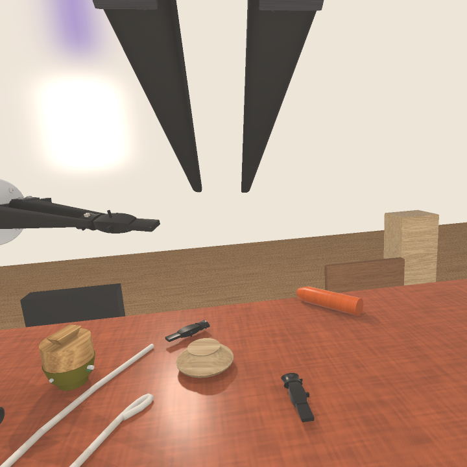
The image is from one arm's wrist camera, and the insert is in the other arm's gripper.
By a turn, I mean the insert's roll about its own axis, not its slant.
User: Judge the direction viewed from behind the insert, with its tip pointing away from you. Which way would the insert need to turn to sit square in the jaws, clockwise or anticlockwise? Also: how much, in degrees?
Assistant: anticlockwise, 17°
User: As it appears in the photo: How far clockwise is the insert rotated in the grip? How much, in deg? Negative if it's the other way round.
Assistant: -17
